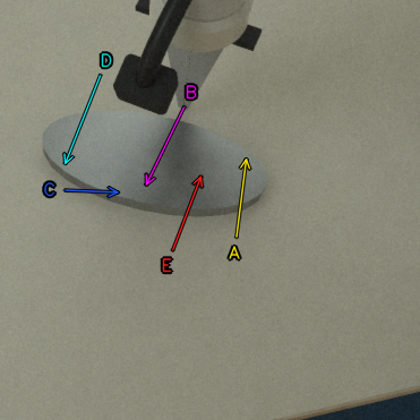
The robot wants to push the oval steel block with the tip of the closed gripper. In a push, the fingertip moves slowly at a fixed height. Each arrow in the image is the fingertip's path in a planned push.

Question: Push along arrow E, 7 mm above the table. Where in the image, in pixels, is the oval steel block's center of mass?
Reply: (152, 162)

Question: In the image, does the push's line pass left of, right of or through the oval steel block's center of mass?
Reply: Right of it

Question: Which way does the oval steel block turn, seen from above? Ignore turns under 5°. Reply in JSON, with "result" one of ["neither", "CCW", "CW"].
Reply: {"result": "CCW"}
